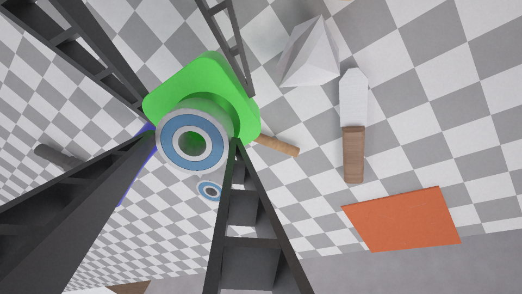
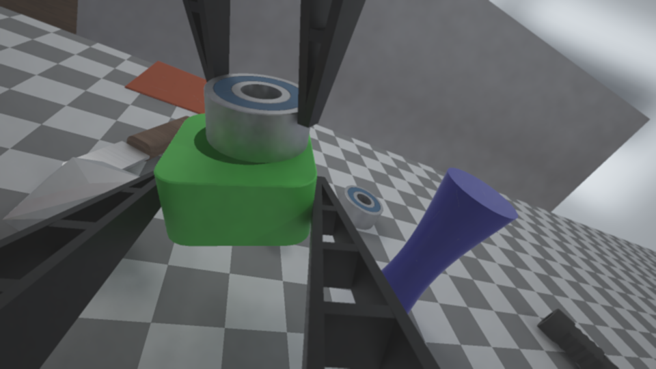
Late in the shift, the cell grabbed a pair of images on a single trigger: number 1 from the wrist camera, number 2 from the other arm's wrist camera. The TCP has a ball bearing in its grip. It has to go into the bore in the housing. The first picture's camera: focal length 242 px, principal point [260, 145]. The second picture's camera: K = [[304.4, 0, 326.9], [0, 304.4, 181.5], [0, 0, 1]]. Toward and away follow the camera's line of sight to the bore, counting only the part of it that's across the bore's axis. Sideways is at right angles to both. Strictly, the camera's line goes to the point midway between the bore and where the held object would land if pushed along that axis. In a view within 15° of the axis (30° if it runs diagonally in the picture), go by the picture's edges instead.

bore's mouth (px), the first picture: [206, 124]
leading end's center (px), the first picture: [200, 130]
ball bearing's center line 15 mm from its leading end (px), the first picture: [192, 143]
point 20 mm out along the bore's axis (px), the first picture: [198, 143]
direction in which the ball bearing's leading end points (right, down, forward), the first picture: [0.03, -0.46, 0.89]
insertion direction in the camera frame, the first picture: [-0.03, -0.47, 0.88]
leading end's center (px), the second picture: [259, 135]
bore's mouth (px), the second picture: [248, 139]
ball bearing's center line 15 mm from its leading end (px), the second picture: [261, 93]
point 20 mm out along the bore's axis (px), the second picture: [247, 80]
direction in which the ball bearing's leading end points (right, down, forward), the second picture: [-0.18, 0.80, 0.57]
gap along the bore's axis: 1.4 mm
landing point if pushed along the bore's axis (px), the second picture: [258, 139]
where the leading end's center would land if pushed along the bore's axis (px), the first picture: [201, 128]
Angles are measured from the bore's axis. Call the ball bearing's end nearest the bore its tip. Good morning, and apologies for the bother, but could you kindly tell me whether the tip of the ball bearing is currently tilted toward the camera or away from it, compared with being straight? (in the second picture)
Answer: Away
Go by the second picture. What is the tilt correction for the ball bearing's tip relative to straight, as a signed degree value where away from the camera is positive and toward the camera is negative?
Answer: -2.6°
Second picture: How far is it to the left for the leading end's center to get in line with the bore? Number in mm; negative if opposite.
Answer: 3.5
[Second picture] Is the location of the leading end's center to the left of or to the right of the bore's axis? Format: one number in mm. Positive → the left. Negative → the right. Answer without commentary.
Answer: -3.5
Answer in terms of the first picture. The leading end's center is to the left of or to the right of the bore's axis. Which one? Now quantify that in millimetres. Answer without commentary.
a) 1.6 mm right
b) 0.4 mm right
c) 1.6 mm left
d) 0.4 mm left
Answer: c
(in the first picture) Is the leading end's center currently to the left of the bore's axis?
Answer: yes
